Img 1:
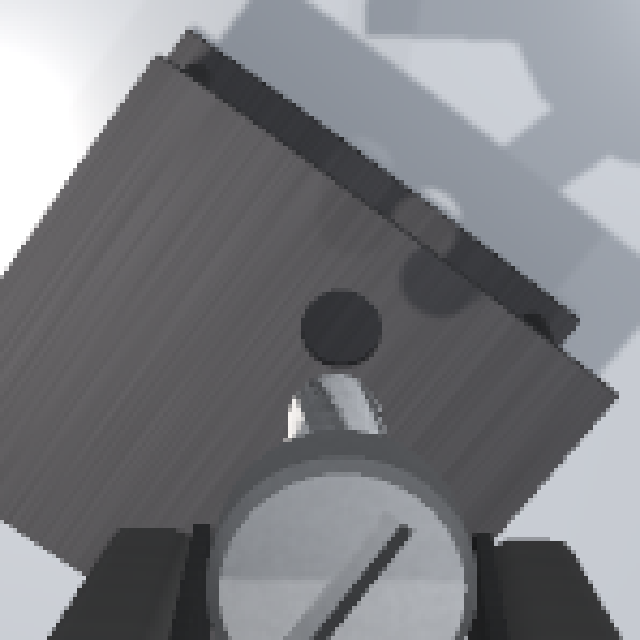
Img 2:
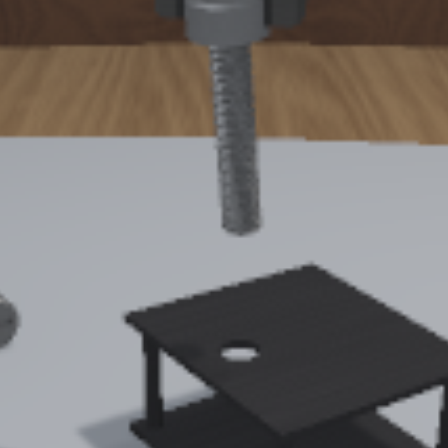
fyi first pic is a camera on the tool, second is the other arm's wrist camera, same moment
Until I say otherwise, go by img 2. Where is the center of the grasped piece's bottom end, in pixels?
[242, 226]

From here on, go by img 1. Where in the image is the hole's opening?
[341, 329]

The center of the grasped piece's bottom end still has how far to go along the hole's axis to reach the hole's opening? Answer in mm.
35.2 mm

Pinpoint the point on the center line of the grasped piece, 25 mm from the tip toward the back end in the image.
[337, 470]

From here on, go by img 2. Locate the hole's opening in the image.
[239, 349]

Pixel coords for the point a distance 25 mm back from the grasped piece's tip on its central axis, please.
[235, 135]

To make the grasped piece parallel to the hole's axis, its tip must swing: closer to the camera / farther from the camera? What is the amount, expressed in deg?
7° closer

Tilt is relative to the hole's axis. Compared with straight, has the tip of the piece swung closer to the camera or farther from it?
farther

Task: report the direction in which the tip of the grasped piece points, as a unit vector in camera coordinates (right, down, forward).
[0.08, 0.80, 0.60]

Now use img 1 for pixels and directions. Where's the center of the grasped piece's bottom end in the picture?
[334, 416]

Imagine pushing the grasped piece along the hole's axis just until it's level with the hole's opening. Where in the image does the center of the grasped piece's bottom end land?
[337, 325]

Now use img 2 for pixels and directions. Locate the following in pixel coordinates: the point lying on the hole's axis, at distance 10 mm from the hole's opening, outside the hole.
[240, 315]

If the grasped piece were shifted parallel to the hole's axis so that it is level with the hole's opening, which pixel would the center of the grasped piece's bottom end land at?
[240, 350]

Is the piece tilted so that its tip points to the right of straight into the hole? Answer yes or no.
yes

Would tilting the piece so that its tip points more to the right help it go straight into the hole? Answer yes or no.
no
